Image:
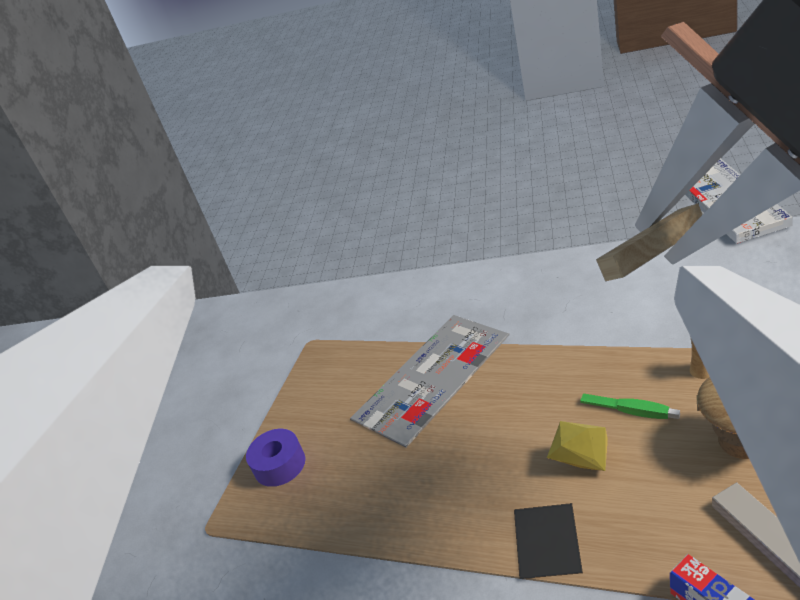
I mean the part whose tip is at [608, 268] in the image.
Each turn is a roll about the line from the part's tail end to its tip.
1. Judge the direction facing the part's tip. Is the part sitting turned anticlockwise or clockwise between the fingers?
Clockwise

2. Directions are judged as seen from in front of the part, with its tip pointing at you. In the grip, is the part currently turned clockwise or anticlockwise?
Clockwise

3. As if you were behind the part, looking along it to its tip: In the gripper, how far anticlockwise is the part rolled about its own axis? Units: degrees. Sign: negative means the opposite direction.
26

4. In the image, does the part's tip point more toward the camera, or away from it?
Toward
